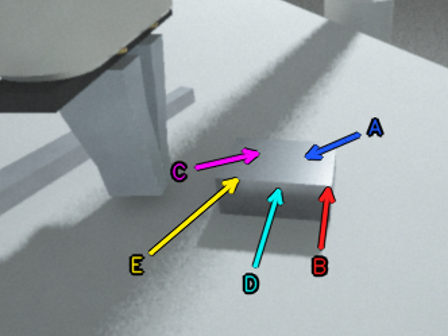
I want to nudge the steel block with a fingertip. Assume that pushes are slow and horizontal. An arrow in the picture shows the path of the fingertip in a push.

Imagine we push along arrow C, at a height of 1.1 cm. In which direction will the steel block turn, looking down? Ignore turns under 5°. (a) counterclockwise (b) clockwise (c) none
b
